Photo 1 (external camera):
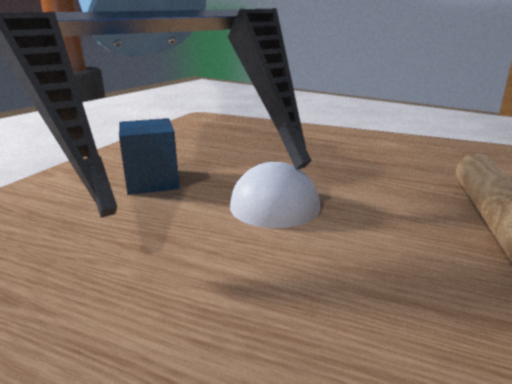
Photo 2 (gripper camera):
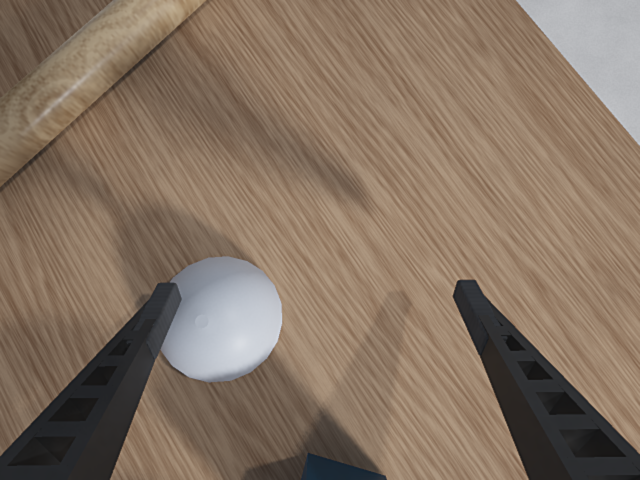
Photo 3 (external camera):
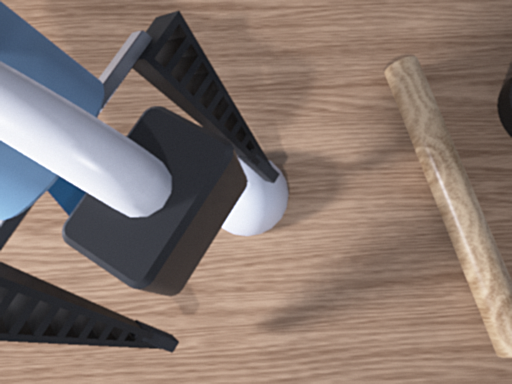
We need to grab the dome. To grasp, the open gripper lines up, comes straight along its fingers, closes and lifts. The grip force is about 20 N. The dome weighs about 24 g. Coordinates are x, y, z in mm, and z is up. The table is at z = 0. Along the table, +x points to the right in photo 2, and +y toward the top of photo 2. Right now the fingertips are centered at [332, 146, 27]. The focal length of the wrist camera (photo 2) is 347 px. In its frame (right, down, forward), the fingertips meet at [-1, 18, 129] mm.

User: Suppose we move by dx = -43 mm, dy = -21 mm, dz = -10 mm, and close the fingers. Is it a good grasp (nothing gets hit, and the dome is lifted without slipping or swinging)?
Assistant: No.
